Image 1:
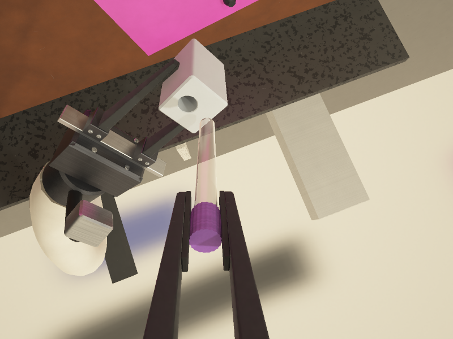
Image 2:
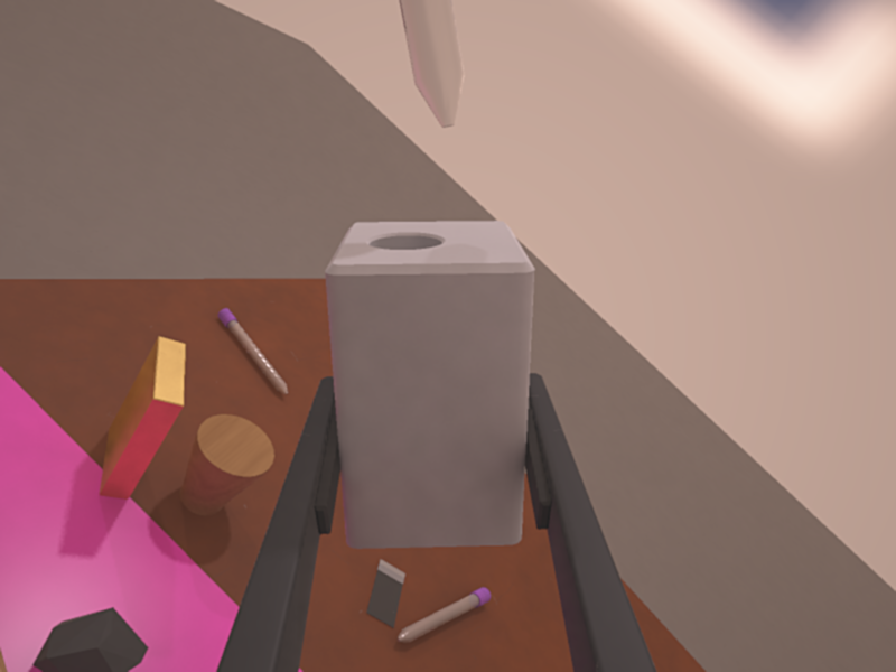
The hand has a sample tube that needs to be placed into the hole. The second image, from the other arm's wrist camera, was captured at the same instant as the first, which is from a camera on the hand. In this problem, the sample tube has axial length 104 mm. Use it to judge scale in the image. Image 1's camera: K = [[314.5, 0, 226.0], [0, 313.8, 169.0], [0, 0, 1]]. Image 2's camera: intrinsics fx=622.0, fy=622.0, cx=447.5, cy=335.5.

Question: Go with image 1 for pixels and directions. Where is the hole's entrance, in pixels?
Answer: [187, 104]
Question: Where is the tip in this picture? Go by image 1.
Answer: [207, 119]
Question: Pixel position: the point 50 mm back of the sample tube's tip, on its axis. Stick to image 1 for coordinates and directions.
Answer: [206, 160]
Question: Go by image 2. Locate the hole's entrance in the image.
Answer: [405, 240]
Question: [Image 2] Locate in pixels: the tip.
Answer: [448, 126]
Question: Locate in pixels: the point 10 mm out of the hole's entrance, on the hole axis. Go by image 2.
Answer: [404, 183]
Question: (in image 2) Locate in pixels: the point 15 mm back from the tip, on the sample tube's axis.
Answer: [432, 39]
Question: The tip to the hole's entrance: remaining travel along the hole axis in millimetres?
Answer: 18.7 mm
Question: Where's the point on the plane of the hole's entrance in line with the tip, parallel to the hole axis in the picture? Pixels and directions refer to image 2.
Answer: [448, 228]
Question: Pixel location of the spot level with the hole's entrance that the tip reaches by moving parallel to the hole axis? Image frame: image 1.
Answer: [206, 101]
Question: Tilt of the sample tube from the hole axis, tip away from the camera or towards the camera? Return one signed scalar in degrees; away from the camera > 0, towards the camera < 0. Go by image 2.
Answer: -10
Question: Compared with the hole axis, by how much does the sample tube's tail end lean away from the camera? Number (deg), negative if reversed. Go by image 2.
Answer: 10
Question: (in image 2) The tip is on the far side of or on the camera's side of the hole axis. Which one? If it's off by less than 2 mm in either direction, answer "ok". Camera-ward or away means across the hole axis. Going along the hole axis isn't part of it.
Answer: far side
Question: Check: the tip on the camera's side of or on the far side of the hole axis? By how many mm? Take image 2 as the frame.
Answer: far side, 10.3 mm
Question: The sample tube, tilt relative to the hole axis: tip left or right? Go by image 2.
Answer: right
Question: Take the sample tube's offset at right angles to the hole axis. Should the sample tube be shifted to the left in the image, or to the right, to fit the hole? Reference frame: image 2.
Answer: It should be shifted to the left.
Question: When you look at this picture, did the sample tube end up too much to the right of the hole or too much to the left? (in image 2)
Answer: right
